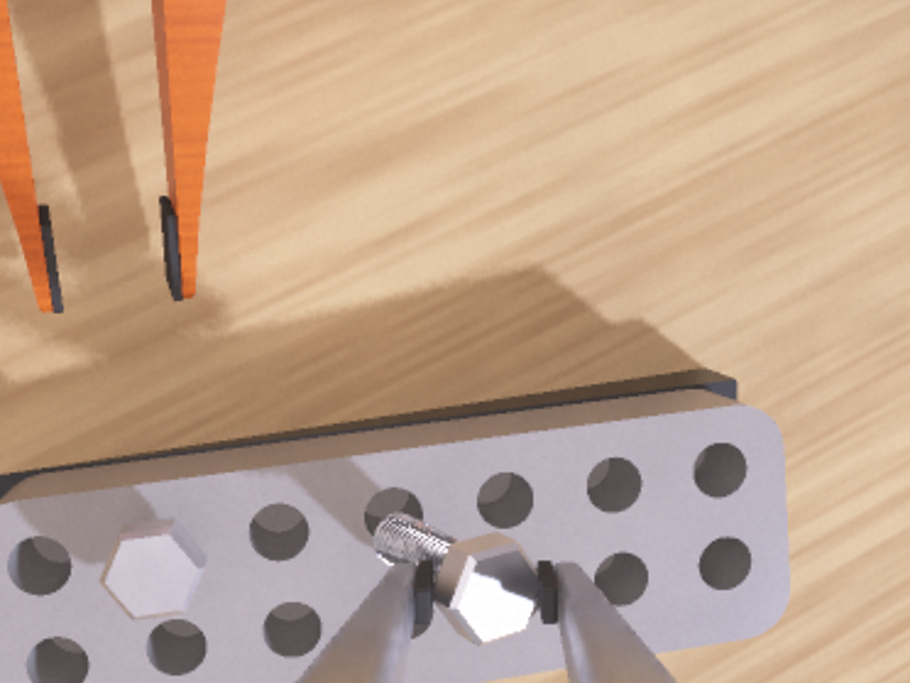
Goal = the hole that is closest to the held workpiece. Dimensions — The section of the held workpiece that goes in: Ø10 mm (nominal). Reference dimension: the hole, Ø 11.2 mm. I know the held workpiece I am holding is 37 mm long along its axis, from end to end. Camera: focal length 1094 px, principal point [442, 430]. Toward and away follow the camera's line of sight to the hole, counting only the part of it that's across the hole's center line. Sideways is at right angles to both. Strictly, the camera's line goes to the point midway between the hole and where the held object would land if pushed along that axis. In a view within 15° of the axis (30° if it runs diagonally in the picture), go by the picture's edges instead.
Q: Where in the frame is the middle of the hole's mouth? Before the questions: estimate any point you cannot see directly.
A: [393, 516]
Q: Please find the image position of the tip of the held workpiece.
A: [395, 537]
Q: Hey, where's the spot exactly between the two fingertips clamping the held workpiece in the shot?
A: [485, 576]
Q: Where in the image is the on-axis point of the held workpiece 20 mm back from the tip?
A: [447, 565]
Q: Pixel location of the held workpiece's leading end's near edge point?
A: [387, 515]
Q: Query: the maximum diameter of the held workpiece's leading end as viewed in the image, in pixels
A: 51
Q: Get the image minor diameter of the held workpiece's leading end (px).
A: 43
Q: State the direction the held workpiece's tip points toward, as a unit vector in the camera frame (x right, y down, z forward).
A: [-0.49, -0.16, 0.86]
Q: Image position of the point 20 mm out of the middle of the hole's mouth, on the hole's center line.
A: [406, 545]
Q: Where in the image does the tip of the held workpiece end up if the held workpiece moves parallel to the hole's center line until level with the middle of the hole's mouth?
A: [394, 533]
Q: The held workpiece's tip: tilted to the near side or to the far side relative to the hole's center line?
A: near side
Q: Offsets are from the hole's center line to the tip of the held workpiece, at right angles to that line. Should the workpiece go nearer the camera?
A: Yes
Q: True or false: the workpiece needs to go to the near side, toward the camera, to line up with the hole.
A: True
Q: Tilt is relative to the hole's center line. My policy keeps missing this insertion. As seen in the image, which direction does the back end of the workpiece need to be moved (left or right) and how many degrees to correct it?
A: Left, 18 degrees
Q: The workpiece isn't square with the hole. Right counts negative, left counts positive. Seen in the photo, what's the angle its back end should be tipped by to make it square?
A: 18°
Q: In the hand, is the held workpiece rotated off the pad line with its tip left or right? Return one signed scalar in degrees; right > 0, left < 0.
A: -31
